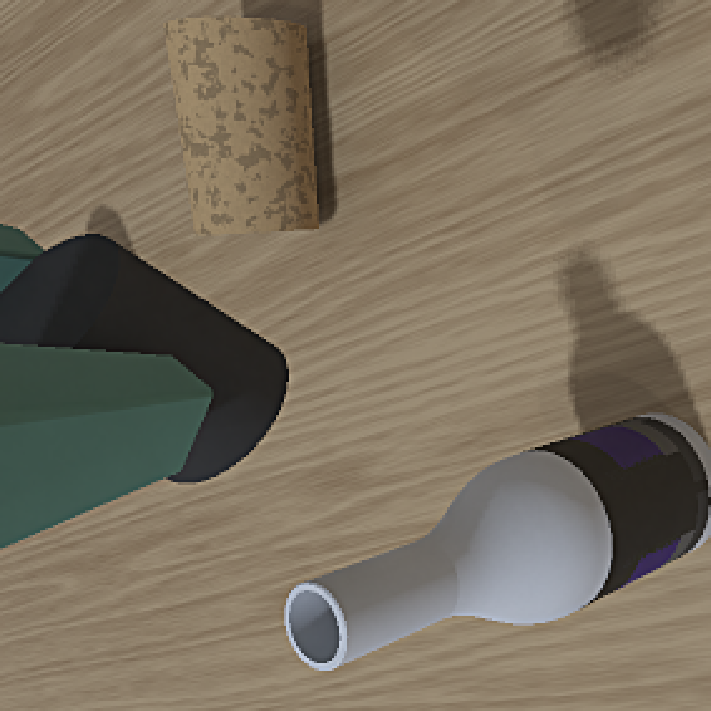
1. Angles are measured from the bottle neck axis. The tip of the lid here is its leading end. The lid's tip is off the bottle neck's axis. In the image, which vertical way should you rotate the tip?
Up
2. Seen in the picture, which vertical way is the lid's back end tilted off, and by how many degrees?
Up, 35°
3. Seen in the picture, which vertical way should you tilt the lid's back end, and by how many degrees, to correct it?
Down, 35°
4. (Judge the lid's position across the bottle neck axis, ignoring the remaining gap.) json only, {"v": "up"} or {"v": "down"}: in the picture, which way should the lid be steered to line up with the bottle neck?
{"v": "down"}
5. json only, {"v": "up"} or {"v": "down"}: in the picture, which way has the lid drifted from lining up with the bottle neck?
{"v": "up"}
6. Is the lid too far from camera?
No
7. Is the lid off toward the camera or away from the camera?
toward the camera
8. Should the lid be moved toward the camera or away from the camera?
away from the camera
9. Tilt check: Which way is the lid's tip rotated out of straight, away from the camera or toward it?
The tip is rotated 16° away from the camera.
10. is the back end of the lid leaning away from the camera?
no
